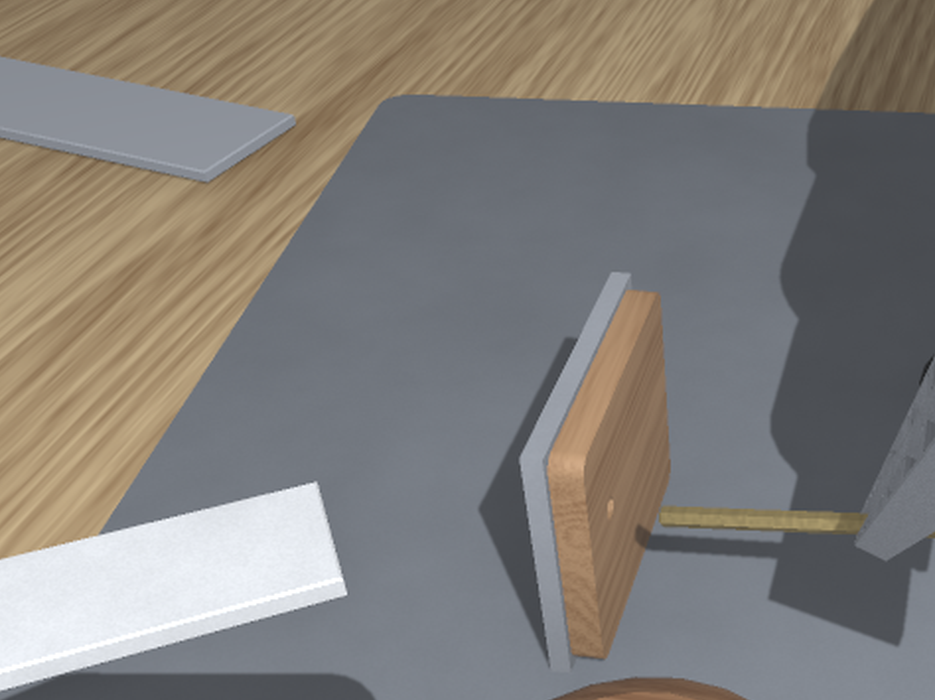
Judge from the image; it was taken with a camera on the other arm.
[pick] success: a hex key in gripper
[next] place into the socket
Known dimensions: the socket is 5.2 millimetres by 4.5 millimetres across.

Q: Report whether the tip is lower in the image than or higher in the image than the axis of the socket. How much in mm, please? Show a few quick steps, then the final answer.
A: Tip at (661, 516), socket at (610, 508)
Gap along the axis ≈ 10.9 mm
Pushed straight in, it lands at (609, 510)
Its miss has a component of 2.6 px down in the image
Scale that way ≈ 4.88 px/mm
Offset = 2.6 / 4.88 = 0.5 mm
Answer: Lower, 0.5 mm

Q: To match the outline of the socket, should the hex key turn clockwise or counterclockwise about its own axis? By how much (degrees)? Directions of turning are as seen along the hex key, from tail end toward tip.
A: Can't tell exactly from this view: probably between 6° clockwise and 37° counterclockwise. A closer look or another angle would help.

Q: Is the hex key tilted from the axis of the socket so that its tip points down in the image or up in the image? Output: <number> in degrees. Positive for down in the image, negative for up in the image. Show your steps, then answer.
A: Tip at (661, 516)
30 mm back along its center line: (804, 521)
If it were straight, that would be at (806, 532)
The difference has a component of 10.1 px up in the image
At about 4.97 px/mm, that's 10.1 / 4.97 = 2.0 mm
Its tail end leans asin(2.0 / 30) = 4° that way, so its tip points down in the image
Answer: 4
